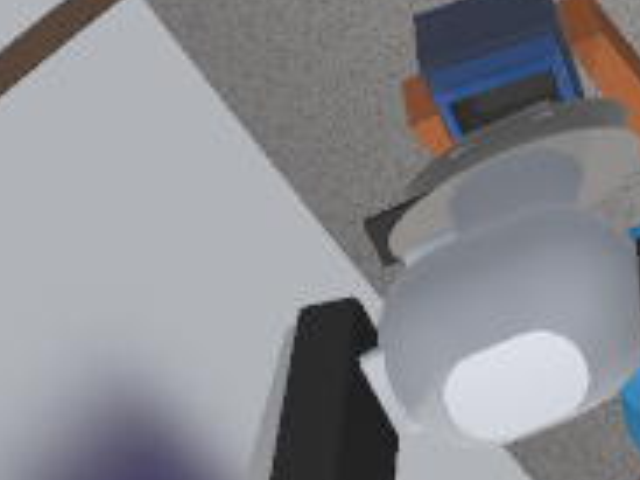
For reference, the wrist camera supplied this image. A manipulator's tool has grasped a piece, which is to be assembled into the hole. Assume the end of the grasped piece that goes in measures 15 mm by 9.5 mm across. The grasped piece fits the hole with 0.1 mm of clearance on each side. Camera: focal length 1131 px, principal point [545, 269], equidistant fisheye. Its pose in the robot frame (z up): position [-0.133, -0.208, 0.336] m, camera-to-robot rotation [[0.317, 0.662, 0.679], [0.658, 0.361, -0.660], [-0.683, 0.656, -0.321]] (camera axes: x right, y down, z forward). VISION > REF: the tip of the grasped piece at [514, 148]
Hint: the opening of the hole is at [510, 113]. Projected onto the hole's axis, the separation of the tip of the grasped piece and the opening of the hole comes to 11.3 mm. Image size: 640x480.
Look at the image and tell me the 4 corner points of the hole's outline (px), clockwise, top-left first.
[452, 105], [548, 73], [566, 122], [473, 153]
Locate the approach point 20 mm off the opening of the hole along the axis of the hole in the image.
[526, 196]
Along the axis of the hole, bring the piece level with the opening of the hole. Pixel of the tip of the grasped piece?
[505, 104]
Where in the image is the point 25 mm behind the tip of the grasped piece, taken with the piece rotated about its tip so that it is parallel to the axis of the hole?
[537, 266]
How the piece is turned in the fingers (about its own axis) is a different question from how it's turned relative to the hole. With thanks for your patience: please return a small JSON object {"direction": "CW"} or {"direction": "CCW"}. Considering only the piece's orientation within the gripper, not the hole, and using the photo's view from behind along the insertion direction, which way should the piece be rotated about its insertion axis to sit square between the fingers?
{"direction": "CW"}
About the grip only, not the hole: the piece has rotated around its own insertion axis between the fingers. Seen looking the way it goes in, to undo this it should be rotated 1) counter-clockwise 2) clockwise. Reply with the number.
2
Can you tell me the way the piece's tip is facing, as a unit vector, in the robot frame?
[0.41, -0.76, -0.50]
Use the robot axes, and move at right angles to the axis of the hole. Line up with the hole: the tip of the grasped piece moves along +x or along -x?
+x
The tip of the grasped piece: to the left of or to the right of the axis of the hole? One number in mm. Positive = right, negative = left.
-0.4
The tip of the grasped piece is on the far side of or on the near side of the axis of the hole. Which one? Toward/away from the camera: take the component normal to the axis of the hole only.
near side
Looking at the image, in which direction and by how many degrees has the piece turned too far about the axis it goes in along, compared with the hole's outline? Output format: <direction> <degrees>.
counterclockwise 4.9
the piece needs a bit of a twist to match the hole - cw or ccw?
cw
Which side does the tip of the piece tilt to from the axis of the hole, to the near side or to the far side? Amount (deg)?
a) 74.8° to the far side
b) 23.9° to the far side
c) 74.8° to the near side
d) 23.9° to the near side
b
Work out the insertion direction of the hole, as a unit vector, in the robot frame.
[0.00, -0.81, -0.58]
